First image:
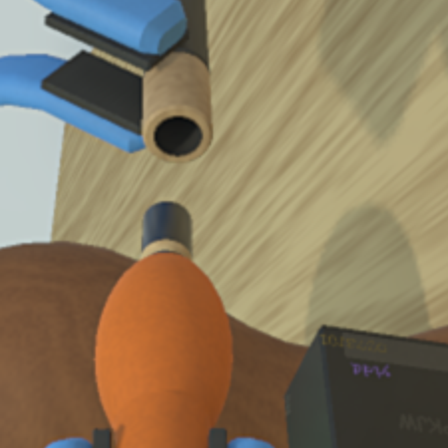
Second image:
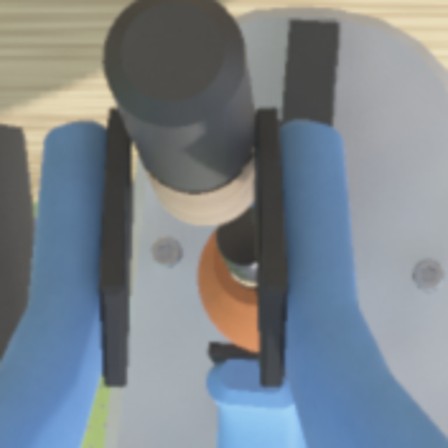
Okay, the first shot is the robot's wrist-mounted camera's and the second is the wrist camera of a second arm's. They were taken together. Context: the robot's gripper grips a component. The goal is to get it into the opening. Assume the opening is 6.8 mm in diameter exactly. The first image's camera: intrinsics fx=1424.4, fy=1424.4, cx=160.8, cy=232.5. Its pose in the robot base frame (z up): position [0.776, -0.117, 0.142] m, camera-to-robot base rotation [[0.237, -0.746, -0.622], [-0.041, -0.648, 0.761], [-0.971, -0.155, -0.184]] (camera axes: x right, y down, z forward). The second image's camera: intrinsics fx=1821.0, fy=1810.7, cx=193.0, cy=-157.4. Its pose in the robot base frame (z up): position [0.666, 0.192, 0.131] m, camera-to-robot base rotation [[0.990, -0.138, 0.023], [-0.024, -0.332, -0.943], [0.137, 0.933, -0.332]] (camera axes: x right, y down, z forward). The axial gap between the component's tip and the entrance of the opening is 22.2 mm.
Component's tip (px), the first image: (167, 220)
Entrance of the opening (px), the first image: (177, 136)
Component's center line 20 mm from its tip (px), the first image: (164, 322)
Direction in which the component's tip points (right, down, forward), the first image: [0.02, -0.57, 0.82]
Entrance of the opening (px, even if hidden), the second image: (206, 170)
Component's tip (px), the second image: (246, 236)
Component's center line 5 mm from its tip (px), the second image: (250, 246)
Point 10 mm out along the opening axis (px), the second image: (212, 193)
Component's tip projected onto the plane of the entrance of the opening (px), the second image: (236, 191)
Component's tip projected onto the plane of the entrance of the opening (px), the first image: (166, 119)

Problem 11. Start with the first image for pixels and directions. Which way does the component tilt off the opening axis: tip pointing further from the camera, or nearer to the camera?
Further

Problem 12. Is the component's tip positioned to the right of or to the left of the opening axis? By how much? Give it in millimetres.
1.5 mm left

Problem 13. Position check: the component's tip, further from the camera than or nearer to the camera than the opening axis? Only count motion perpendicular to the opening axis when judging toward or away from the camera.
Nearer

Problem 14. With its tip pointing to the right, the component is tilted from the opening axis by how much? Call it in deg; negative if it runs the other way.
1

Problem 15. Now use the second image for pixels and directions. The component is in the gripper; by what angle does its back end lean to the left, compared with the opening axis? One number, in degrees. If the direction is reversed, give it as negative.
-3
